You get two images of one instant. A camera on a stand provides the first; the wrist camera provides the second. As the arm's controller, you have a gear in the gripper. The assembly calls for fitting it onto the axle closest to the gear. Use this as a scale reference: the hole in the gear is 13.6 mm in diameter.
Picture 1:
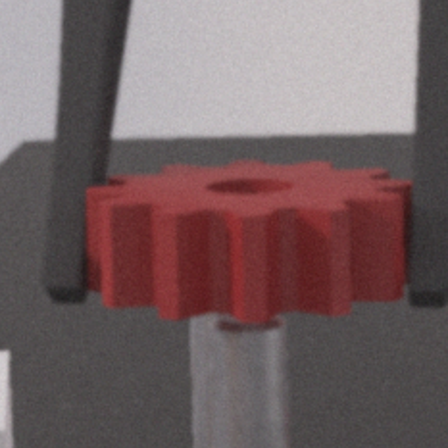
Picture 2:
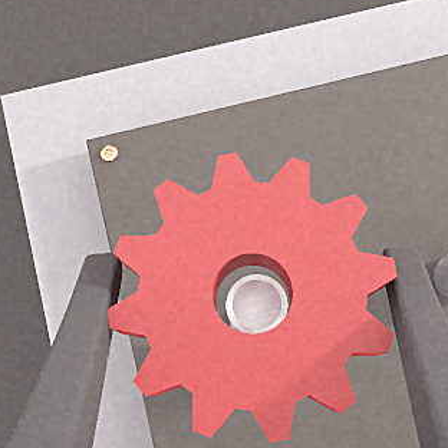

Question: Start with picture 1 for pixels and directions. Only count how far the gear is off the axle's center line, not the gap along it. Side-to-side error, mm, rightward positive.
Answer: 0.8 mm
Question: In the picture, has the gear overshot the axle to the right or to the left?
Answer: It has overshot to the right.
